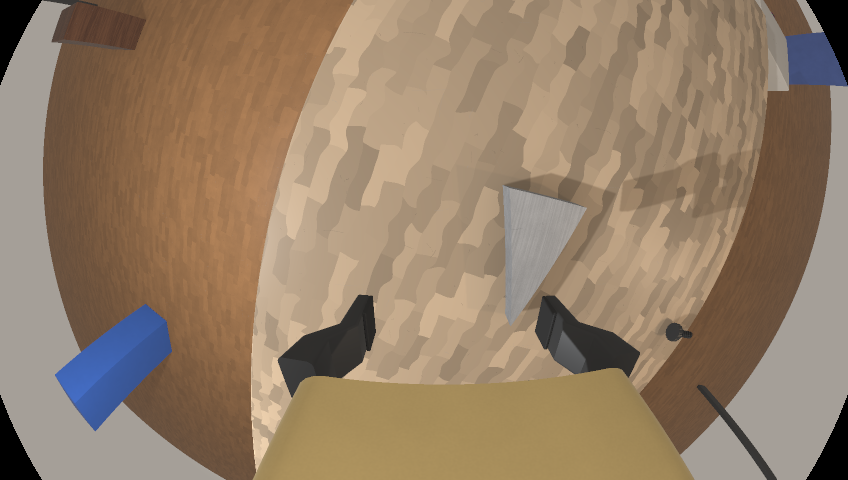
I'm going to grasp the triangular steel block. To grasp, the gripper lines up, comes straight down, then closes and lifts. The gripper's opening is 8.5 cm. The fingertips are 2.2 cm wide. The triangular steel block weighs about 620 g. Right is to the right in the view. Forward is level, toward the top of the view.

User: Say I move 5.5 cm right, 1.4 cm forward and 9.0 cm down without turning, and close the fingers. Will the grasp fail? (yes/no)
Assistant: yes

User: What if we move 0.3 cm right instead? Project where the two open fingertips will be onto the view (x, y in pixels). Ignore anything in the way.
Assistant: [380, 314] and [543, 313]

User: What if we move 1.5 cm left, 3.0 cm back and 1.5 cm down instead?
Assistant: [358, 340] and [498, 342]
